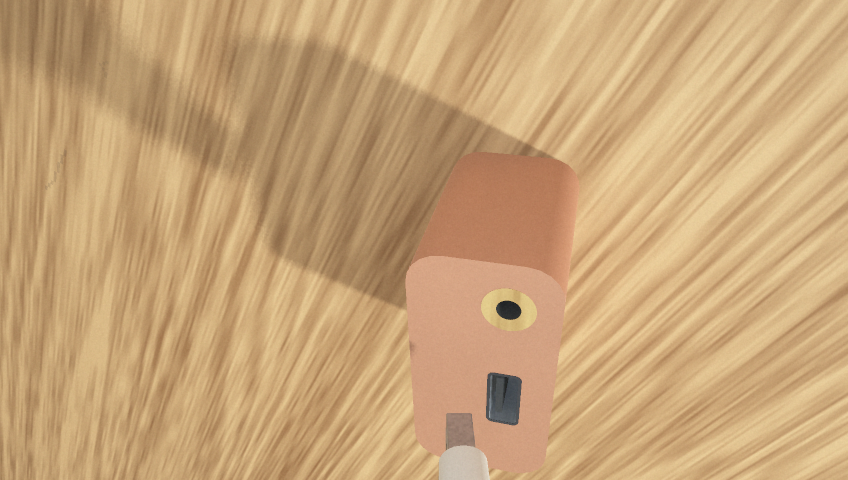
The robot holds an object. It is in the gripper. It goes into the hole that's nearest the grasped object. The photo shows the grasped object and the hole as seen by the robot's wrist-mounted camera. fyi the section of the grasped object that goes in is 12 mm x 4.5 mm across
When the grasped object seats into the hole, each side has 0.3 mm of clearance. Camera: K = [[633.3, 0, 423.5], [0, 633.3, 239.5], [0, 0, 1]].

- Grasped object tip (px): (458,440)
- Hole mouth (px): (503,399)
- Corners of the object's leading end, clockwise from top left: (445,412), (471,412), (470,467), (445,467)
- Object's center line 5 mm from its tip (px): (459,459)
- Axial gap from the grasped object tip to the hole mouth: 11 mm
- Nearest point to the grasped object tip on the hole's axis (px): (493,447)
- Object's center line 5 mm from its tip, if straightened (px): (452,464)
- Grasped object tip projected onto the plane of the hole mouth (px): (470,393)
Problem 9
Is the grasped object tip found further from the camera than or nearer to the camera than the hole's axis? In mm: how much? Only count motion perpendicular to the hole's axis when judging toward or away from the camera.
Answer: 1 mm further
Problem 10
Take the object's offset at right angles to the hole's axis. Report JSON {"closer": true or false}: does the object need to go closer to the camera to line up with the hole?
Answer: {"closer": true}
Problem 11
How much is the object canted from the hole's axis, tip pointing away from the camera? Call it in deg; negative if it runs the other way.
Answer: 17
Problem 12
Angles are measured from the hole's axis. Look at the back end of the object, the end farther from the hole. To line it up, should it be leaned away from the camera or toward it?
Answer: Away
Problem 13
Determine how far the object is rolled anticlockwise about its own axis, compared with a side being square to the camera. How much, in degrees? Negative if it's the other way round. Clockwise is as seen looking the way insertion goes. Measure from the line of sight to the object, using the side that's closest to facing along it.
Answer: -5
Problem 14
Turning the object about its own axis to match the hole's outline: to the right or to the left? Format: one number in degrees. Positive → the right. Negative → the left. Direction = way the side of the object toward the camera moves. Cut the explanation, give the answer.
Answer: 0
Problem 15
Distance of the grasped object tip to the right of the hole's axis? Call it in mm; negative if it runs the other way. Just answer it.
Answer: -6
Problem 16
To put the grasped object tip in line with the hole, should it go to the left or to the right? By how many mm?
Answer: 6 mm right
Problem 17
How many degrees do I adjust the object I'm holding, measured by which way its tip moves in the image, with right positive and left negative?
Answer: 13°
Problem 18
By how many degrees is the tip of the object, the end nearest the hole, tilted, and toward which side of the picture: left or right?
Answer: 13° to the left
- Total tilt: 21 degrees
